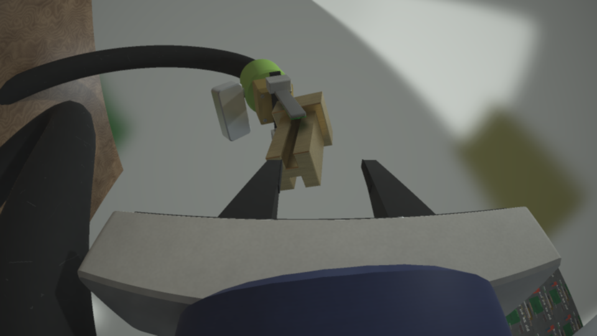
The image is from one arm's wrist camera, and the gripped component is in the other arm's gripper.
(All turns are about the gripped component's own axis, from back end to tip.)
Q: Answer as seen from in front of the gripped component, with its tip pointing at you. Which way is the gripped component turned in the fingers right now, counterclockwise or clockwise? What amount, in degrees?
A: Counterclockwise, 15°
